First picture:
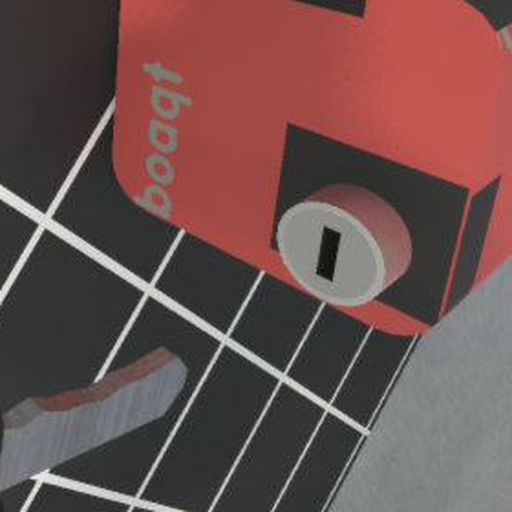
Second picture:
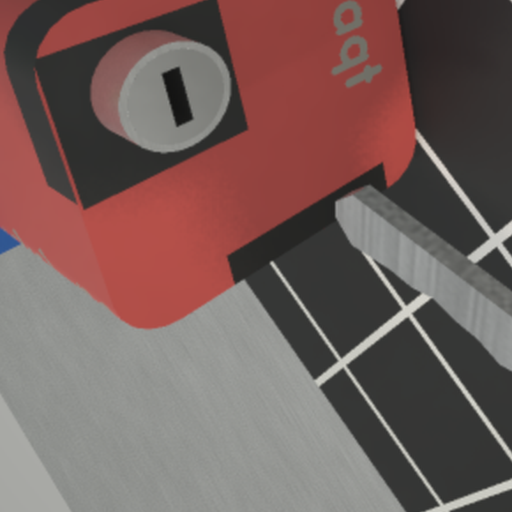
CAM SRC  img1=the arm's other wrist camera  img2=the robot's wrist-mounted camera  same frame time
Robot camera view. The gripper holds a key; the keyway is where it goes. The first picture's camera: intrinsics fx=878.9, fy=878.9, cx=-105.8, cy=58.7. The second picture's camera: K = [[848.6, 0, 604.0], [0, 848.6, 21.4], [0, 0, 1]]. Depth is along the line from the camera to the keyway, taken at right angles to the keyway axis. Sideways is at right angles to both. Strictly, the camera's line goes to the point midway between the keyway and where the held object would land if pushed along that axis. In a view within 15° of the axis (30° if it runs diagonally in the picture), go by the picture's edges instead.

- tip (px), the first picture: (176, 373)
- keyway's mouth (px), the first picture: (328, 253)
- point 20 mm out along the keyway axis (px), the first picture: (254, 307)
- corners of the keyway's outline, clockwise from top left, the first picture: (323, 225), (341, 233), (332, 282), (315, 273)
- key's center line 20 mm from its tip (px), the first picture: (74, 416)
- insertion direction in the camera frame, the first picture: [0.80, -0.27, 0.54]
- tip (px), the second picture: (344, 204)
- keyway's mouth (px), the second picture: (177, 96)
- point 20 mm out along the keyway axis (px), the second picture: (255, 131)
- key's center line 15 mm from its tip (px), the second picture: (430, 271)
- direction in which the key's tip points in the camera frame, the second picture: [-0.80, -0.42, 0.44]
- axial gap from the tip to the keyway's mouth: 42 mm
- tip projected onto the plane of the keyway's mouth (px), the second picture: (164, 118)
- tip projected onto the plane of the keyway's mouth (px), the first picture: (347, 248)

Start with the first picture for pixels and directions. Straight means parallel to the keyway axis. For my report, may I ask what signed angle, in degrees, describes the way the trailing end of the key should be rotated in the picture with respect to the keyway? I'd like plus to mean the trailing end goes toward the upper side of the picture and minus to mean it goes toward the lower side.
-7.5°

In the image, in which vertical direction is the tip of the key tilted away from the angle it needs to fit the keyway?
Down

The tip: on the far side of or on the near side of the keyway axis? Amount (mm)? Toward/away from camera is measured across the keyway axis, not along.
3 mm to the near side

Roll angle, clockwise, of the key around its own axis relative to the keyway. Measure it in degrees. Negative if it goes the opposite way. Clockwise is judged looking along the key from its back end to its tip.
0.0

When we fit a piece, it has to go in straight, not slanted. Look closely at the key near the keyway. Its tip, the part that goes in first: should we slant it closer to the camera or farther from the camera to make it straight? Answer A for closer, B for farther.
A

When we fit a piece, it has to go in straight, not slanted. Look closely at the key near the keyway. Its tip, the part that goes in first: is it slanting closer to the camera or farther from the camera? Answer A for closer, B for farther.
B

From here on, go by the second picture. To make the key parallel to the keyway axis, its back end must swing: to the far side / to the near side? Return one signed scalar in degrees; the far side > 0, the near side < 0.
-10.9

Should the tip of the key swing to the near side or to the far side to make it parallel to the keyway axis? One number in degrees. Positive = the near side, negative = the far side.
-10.9
